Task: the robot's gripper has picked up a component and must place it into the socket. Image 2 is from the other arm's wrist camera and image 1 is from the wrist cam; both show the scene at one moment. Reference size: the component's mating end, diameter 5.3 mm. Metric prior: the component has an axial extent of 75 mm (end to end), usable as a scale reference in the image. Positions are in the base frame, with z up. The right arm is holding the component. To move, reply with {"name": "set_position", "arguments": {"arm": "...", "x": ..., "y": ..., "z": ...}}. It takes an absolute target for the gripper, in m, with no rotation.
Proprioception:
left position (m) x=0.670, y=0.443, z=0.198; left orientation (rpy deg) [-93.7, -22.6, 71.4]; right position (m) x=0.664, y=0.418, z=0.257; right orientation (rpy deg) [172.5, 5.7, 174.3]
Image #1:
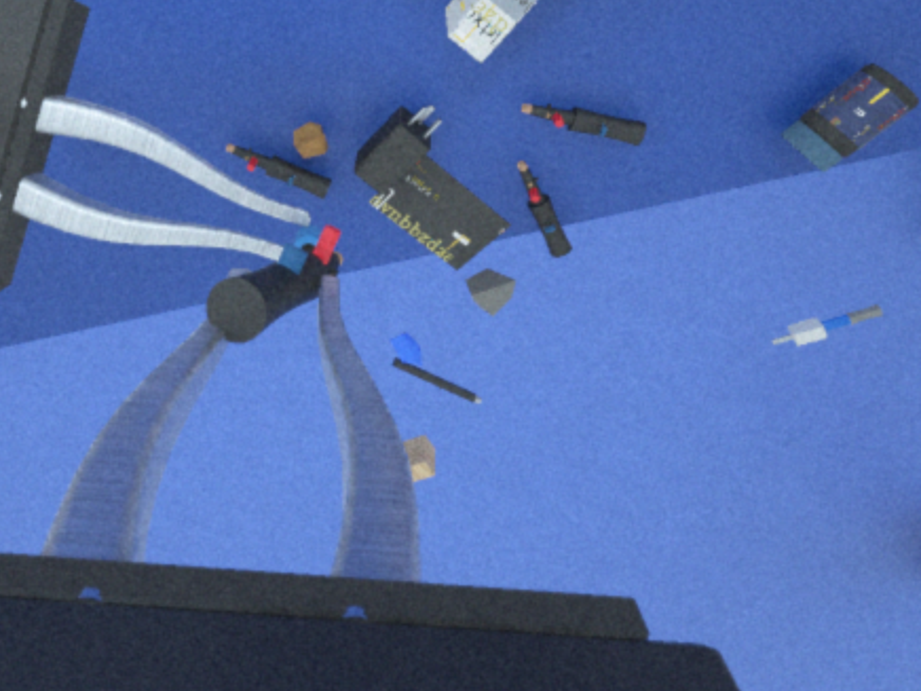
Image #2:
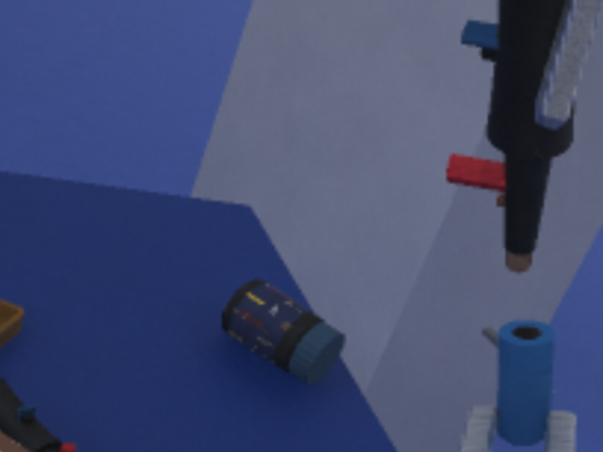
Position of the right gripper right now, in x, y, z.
x=0.664, y=0.418, z=0.257
